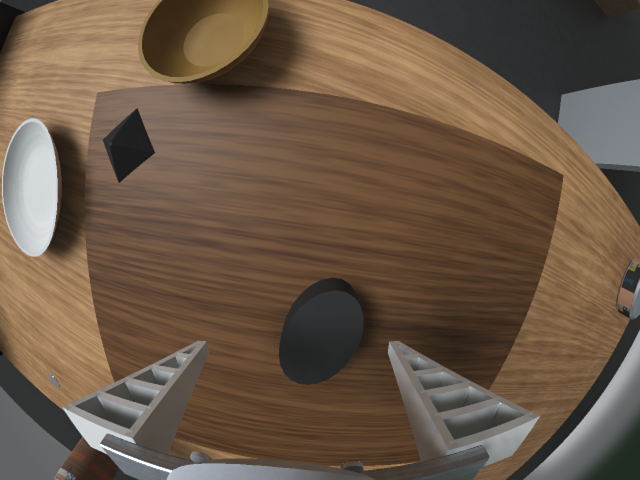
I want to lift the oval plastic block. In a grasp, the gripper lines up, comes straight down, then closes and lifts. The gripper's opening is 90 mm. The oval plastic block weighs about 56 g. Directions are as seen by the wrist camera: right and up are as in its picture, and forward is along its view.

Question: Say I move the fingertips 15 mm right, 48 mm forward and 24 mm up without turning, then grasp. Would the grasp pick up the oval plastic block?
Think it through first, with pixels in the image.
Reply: Open fingertips: [256, 286] and [394, 283]
Their height above the table: 6 mm
Way in: clear.
The fingers overlap it by 15 mm from their tips.
They meet a corner or a slope.
That's too steep for friction to hold.
Answer: No.
